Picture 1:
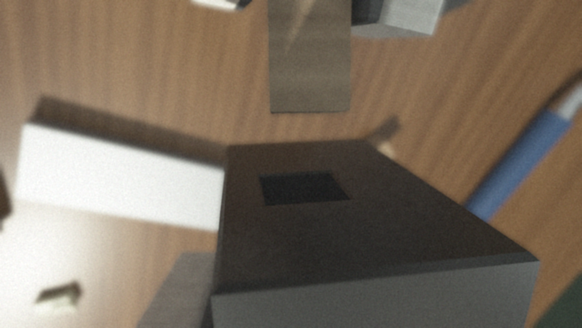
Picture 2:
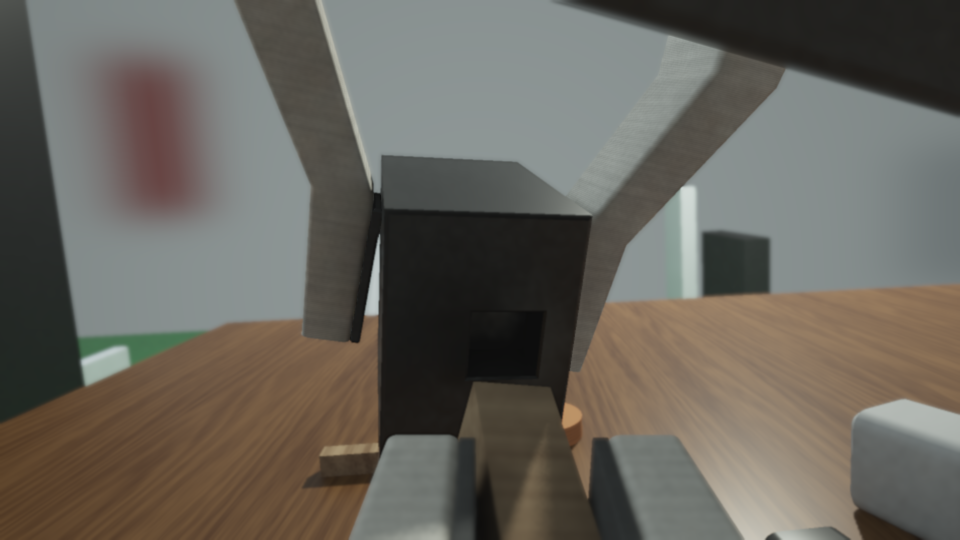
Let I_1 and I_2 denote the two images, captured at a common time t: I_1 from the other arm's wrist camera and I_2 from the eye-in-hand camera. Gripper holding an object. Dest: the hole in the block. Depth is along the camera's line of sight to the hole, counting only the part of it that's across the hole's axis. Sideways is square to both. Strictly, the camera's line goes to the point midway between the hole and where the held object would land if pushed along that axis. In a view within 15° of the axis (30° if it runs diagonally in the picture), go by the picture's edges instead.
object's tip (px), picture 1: (306, 112)
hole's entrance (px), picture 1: (301, 185)
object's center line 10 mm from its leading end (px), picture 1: (306, 36)
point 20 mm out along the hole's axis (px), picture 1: (301, 18)
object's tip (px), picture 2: (503, 413)
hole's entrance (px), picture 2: (505, 346)
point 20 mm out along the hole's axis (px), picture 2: (545, 432)
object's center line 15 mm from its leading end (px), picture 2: (526, 516)
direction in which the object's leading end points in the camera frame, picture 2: [-0.13, -0.52, 0.84]
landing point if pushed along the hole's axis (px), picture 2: (490, 379)
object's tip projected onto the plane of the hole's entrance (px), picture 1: (306, 171)
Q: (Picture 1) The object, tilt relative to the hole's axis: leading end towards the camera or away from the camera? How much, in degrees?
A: towards, 11.5°
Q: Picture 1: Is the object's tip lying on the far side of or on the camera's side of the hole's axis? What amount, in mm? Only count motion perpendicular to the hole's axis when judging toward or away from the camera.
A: far side, 5.5 mm
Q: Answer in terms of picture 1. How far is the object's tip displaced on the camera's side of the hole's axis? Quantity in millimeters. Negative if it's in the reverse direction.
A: -5.5
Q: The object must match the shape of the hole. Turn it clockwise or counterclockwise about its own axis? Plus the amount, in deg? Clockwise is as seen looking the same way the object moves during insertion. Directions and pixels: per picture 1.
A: counterclockwise, 6.1°
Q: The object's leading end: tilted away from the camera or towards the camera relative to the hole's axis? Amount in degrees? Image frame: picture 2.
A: towards, 9.8°
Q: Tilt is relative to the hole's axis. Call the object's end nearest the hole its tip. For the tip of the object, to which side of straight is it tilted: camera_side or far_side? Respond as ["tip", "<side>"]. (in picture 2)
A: ["tip", "camera_side"]
